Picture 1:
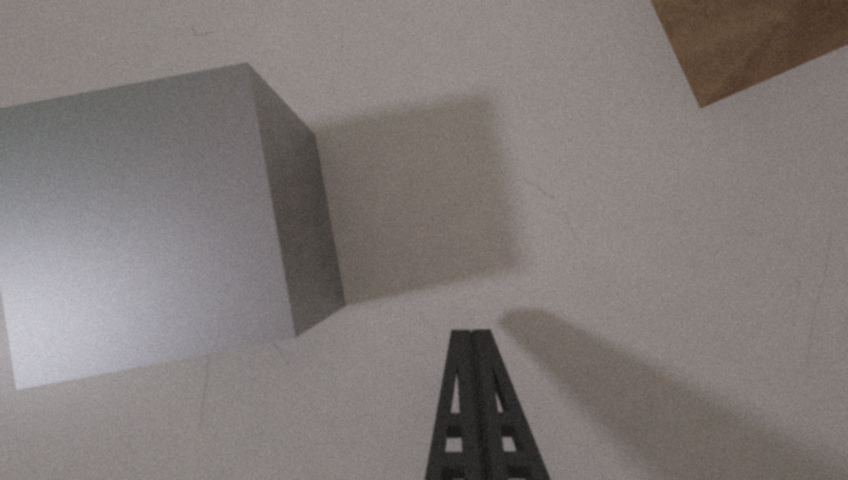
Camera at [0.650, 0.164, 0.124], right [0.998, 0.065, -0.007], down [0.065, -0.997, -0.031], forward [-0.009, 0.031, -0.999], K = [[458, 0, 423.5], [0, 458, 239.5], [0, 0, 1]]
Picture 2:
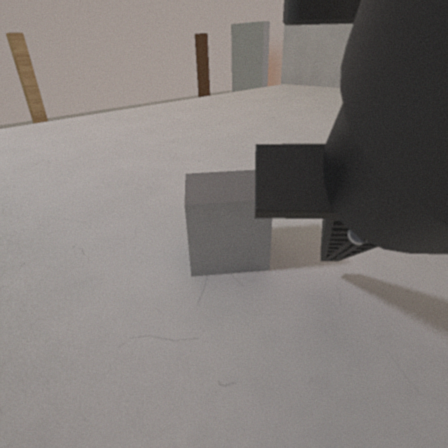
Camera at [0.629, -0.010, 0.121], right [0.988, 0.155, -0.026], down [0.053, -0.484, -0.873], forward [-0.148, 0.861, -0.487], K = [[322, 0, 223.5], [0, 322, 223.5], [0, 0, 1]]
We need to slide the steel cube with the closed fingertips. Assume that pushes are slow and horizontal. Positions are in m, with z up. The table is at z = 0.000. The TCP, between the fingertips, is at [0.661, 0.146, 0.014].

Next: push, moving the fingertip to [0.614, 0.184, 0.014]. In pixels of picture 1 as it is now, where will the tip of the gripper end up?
[284, 161]

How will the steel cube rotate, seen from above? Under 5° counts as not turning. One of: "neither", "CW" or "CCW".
CCW

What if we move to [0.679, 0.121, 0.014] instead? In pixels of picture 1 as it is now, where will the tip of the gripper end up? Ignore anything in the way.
[537, 442]

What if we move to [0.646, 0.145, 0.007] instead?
[406, 330]

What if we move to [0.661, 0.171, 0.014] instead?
[477, 227]
